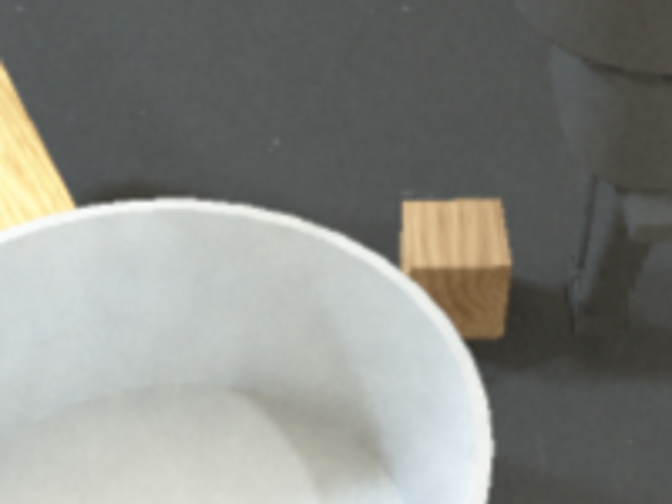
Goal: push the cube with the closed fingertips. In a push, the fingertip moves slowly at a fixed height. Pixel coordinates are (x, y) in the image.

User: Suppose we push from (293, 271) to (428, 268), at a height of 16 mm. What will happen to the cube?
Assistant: It slides along with almost no turn.
